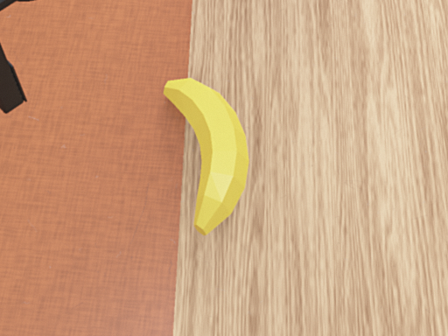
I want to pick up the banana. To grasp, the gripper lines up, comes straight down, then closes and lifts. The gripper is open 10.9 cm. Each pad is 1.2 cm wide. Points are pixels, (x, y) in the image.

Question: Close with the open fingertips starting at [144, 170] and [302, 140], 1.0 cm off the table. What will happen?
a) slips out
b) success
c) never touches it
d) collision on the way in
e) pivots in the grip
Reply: b
